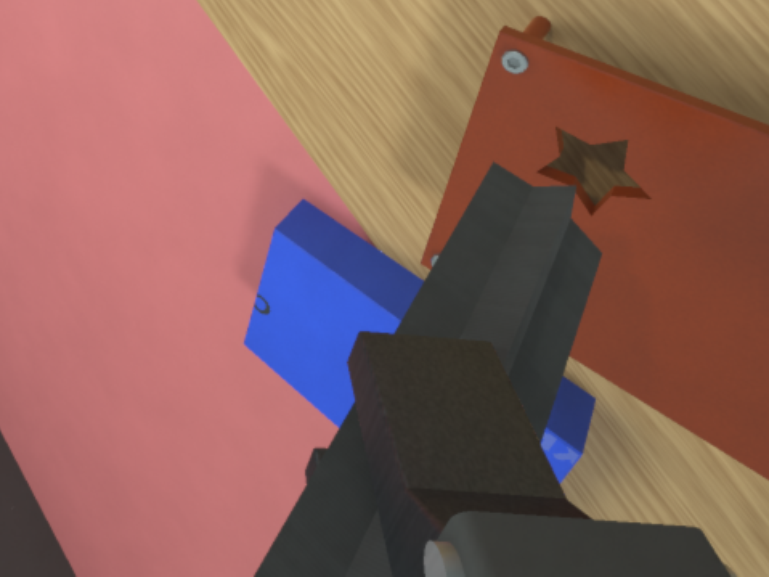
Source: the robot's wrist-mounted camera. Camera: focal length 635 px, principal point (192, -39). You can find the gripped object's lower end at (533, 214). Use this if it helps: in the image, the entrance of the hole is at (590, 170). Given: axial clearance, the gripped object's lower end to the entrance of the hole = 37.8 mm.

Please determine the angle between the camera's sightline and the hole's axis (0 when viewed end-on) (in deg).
33
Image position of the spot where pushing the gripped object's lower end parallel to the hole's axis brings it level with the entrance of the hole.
(574, 123)
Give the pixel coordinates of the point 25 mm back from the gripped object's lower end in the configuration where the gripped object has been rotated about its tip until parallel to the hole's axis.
(494, 300)
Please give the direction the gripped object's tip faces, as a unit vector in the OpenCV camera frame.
[0.65, -0.37, 0.67]
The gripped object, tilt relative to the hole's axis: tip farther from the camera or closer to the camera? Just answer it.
closer
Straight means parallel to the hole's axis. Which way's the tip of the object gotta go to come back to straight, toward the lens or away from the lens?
Away
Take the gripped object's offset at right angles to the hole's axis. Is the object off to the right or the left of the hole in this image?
The left
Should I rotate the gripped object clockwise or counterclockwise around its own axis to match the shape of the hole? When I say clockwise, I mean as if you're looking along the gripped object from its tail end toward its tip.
counterclockwise
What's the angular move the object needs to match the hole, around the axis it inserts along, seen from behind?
3 degrees counterclockwise
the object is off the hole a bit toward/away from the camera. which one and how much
toward, 10.2 mm
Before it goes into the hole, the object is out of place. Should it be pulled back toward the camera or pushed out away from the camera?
Pushed out
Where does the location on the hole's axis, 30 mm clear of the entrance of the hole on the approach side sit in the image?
(562, 247)
